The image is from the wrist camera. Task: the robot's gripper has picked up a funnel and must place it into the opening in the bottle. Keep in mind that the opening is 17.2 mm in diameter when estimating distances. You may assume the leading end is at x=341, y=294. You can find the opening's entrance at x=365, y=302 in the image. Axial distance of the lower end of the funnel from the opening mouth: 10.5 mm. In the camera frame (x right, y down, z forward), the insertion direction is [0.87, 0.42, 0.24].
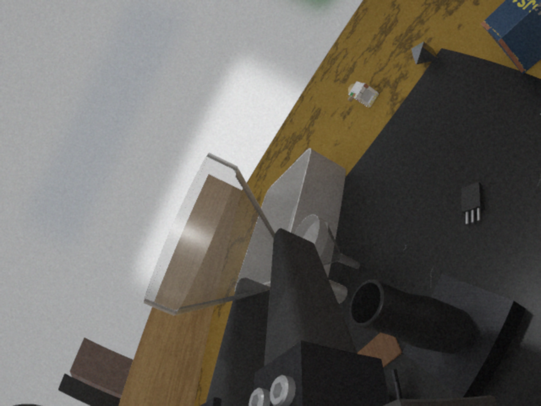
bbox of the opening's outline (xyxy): [351, 282, 380, 323]
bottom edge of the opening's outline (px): x=357, y=322
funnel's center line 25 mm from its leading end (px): x=287, y=274
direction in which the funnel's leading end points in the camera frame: [0.88, 0.42, 0.24]
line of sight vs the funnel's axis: 56°
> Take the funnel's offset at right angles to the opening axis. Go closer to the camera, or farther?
Closer.
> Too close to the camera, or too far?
Too far.
